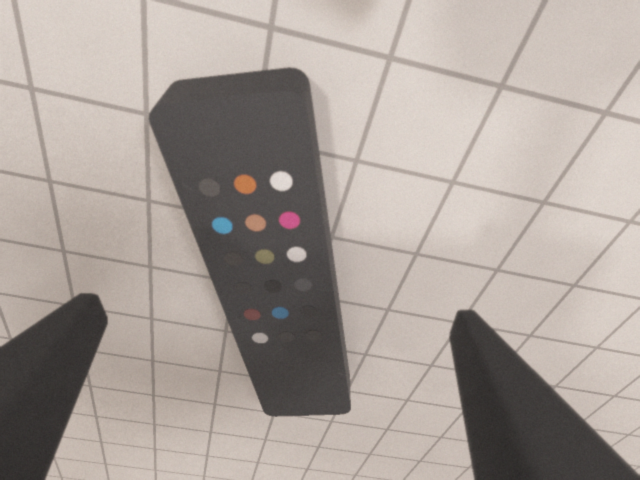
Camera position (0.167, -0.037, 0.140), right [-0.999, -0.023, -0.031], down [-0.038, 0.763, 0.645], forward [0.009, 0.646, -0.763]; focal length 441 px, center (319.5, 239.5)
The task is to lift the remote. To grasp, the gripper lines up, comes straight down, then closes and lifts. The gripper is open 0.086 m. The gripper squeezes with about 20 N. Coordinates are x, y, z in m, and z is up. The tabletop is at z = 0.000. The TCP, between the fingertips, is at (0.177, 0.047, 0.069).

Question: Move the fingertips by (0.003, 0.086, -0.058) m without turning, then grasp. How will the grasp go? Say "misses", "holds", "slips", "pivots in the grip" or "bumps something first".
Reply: holds

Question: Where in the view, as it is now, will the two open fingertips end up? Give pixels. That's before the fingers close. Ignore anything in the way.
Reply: (201, 334) and (383, 342)

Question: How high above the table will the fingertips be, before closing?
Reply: 0.011 m
